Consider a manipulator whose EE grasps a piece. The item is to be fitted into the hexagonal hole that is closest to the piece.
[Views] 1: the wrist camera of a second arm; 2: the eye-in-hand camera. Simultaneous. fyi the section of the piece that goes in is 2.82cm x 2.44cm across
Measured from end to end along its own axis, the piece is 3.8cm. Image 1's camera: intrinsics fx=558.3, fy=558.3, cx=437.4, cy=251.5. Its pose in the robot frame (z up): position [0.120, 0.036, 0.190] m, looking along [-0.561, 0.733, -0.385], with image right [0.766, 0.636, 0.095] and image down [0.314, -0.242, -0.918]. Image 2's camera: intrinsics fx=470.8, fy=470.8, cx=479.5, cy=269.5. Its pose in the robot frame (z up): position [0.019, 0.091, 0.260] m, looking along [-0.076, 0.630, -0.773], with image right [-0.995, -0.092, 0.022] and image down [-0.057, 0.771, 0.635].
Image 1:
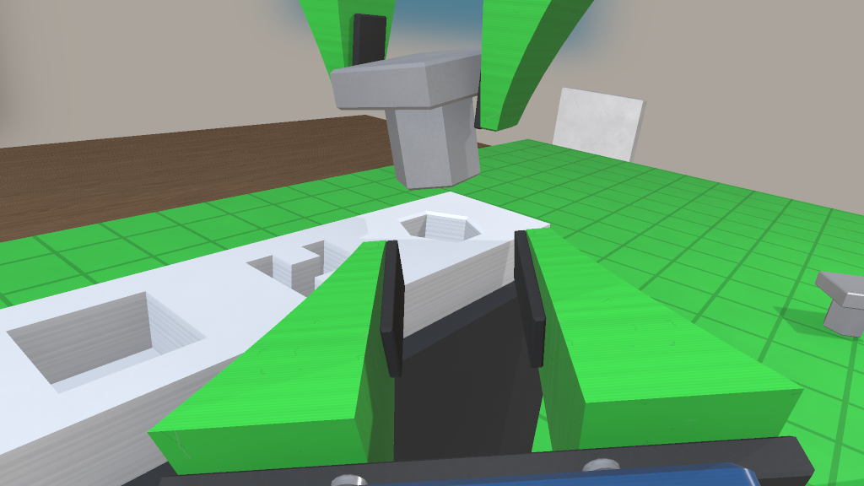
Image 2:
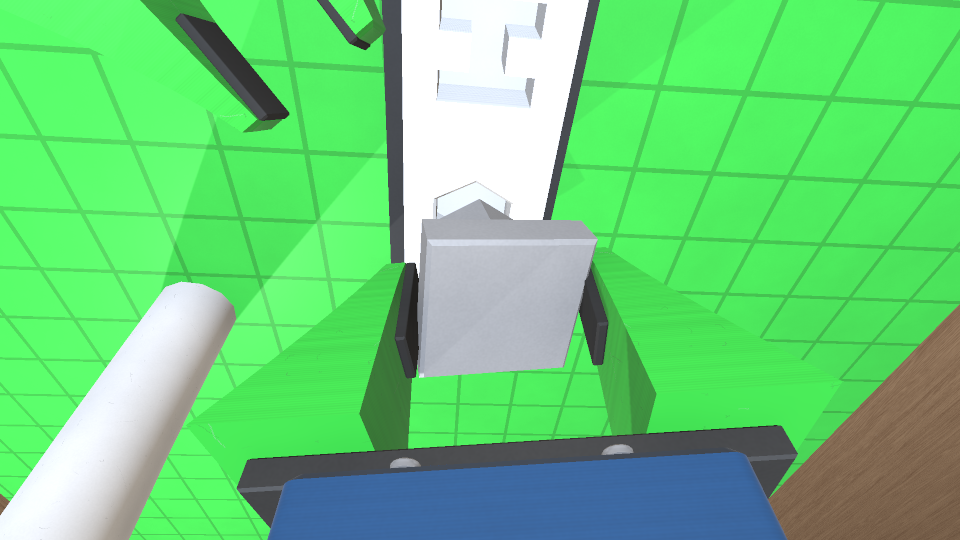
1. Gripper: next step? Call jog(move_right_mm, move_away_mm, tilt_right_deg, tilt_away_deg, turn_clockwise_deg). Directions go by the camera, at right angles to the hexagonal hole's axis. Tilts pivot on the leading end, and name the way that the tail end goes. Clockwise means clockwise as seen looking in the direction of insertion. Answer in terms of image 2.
jog(-0.4, 4.4, -11, 7, -2)

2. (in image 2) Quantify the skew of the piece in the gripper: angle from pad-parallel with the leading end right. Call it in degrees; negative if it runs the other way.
-11.5
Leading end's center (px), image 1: (437, 178)
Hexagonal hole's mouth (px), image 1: (441, 225)
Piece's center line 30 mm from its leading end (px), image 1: (424, 83)
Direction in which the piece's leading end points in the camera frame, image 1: [0.13, 0.92, 0.38]
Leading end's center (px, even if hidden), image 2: (473, 240)
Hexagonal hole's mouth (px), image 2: (472, 221)
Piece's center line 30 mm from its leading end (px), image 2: (497, 295)
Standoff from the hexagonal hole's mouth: 1.74 cm
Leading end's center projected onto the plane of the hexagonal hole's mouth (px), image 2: (473, 210)
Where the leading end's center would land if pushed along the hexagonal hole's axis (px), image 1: (433, 228)
